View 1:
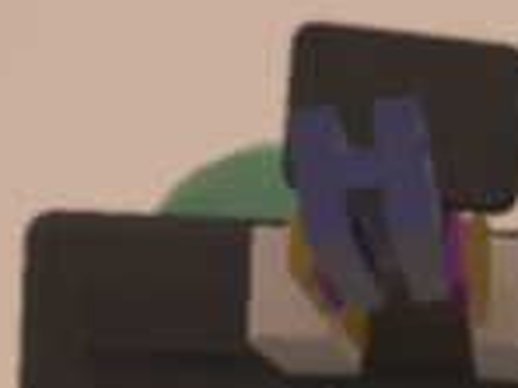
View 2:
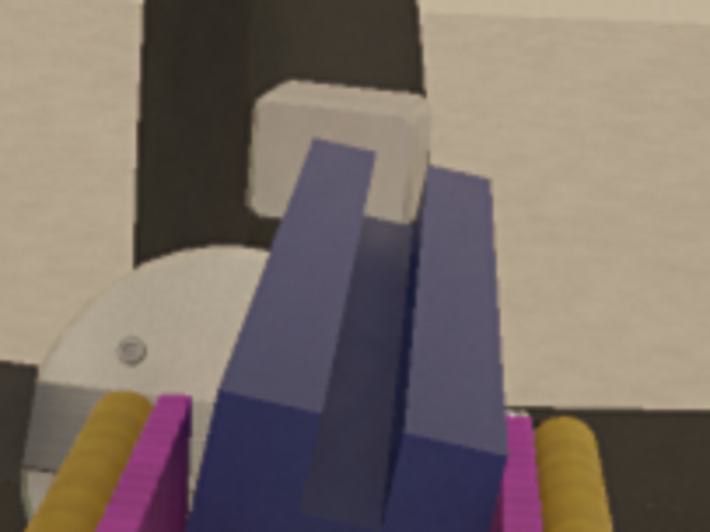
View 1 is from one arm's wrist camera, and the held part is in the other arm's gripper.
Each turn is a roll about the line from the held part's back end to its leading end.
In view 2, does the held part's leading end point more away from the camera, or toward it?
away

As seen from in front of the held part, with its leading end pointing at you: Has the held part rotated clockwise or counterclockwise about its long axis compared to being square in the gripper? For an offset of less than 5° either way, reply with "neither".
counterclockwise
